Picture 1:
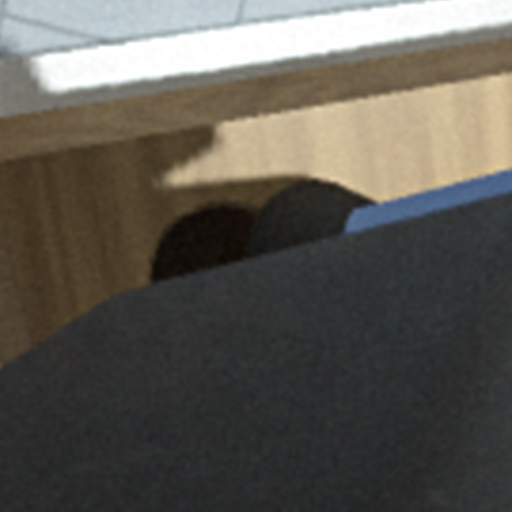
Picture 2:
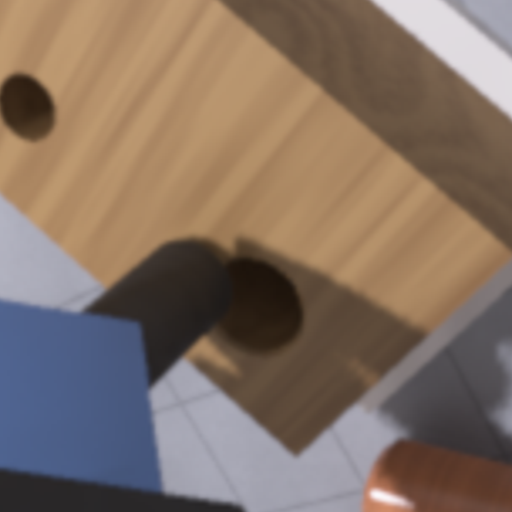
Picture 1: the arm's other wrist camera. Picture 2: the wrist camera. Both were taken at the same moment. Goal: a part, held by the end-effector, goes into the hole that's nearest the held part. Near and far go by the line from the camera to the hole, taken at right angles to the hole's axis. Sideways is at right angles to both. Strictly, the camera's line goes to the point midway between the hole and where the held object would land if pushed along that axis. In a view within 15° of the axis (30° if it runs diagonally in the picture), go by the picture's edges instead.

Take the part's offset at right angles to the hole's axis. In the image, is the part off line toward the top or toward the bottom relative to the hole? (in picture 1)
Toward the top
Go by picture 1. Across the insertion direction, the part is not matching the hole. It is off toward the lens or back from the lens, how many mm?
Back from the lens, 6 mm.
